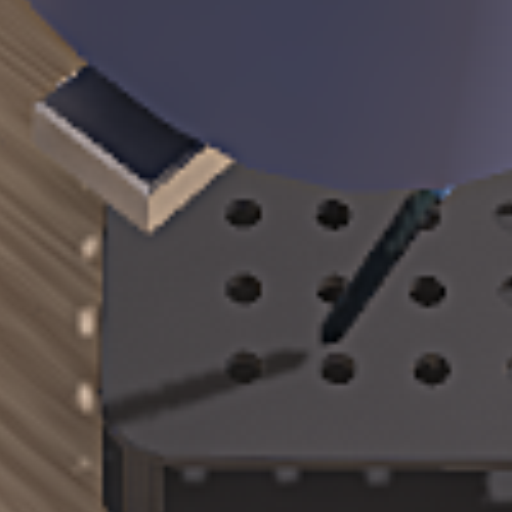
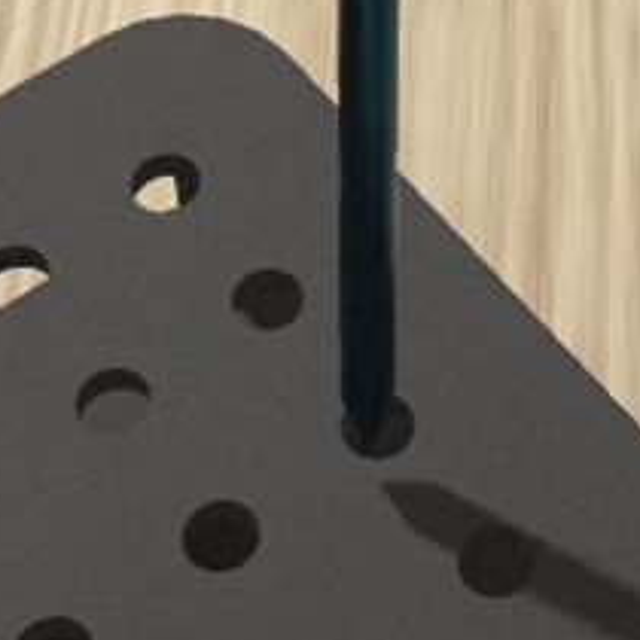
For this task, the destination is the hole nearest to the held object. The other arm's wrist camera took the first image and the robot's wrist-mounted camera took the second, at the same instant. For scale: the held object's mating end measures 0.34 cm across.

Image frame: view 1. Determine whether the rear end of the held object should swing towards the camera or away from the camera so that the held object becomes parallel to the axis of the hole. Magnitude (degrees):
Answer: Away, 9°
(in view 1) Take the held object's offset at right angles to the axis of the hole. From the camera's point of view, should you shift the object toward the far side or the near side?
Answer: The near side
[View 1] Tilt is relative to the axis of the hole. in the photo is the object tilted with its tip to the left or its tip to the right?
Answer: left
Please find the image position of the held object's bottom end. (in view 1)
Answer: [322, 344]
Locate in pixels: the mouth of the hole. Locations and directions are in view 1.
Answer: [338, 368]
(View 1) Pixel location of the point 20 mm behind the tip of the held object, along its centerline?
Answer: [365, 283]
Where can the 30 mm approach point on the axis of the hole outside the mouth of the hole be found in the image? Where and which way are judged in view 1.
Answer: [355, 234]
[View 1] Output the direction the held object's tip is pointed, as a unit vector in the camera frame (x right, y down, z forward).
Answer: [-0.25, 0.42, 0.87]
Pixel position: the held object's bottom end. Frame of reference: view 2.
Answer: [367, 451]
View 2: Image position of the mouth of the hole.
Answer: [377, 425]
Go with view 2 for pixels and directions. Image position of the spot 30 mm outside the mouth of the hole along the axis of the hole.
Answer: [365, 147]
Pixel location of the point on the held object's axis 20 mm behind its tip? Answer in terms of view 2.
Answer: [368, 204]
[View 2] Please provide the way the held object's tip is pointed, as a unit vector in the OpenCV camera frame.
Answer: [-0.06, 0.83, 0.56]
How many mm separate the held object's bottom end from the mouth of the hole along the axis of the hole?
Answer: 2 mm
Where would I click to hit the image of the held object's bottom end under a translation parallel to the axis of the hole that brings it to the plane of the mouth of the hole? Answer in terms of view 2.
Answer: [368, 468]
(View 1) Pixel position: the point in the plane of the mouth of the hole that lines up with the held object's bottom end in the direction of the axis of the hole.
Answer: [321, 353]
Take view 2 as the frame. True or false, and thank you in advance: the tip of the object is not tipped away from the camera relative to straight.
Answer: True
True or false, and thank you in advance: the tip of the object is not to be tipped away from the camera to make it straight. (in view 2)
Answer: False
